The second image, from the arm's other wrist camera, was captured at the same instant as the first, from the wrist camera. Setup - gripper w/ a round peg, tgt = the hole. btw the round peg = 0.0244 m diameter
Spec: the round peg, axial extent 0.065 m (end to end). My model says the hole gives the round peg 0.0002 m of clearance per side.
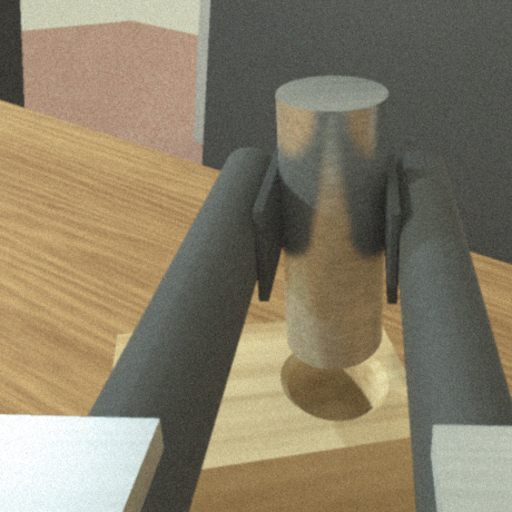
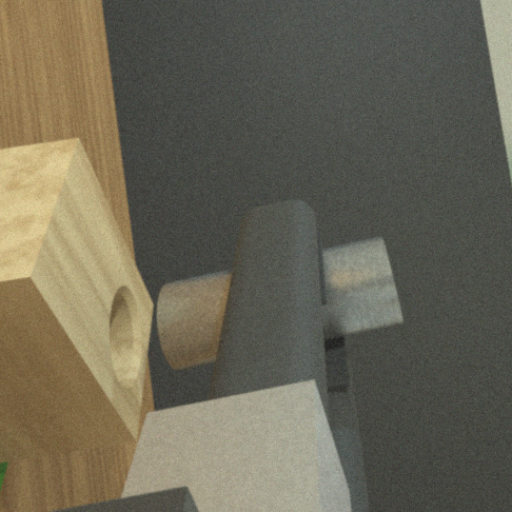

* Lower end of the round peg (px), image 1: [334, 333]
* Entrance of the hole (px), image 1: [334, 377]
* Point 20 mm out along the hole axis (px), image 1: [343, 313]
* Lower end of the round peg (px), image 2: [174, 325]
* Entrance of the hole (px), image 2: [126, 335]
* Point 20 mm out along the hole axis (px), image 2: [194, 325]
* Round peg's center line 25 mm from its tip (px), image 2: [256, 308]
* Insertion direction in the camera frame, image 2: [-0.99, 0.15, -0.02]
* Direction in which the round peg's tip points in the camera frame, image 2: [-0.97, 0.23, 0.09]
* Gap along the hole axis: 14.6 mm
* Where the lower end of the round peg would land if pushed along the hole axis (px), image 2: [124, 333]
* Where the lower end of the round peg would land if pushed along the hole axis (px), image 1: [328, 379]
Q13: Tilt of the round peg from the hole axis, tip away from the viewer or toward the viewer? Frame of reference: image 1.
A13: Away
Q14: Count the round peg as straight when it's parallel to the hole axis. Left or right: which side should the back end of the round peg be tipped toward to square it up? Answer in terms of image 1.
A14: Right
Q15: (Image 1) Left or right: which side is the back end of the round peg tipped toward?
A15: Left
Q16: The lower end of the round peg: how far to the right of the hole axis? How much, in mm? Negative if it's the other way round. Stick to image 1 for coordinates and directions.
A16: -1.7
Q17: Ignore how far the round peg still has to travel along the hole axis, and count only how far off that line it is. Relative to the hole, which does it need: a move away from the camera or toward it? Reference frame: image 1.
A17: away
